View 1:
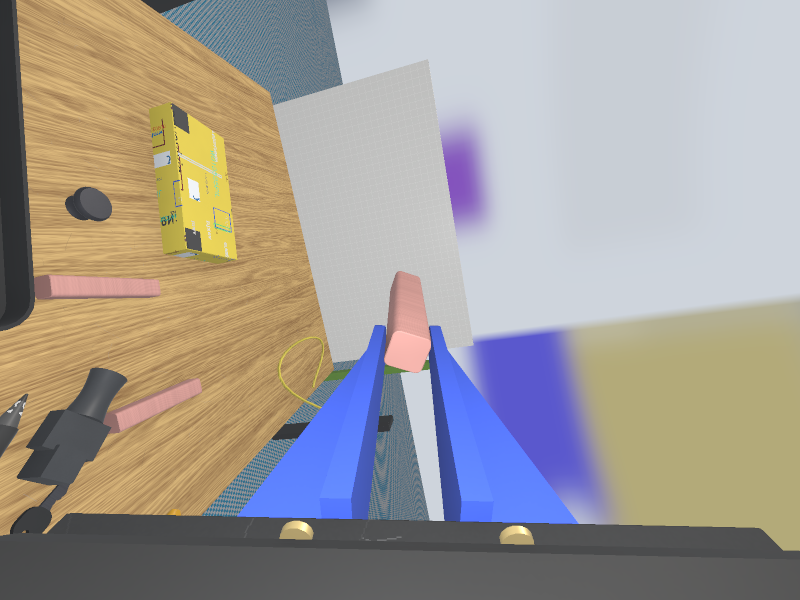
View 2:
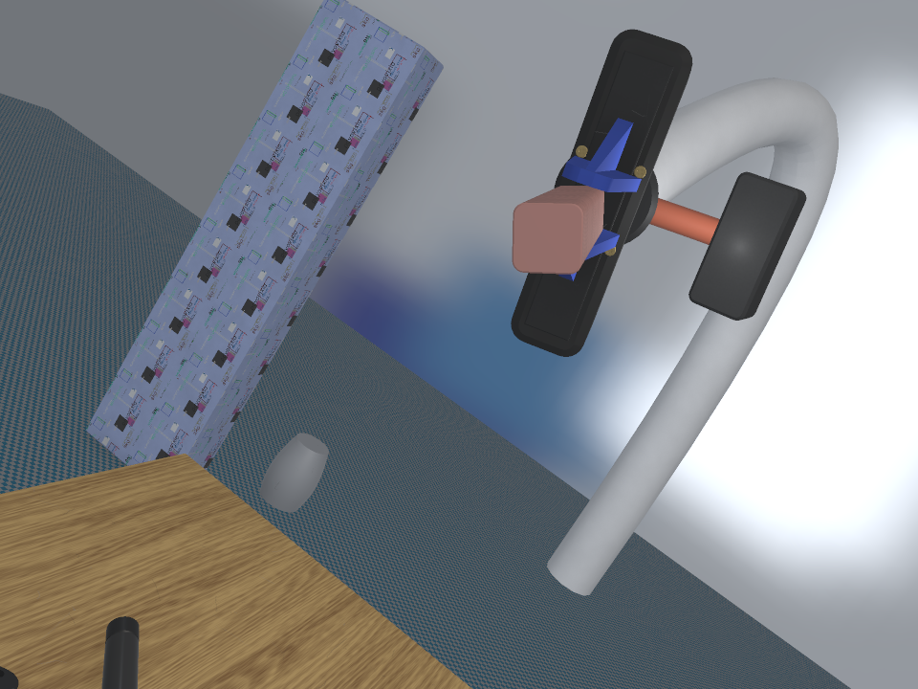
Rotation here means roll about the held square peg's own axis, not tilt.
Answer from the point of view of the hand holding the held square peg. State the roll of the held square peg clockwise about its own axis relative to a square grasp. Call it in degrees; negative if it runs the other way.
18

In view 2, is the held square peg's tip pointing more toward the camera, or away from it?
Toward
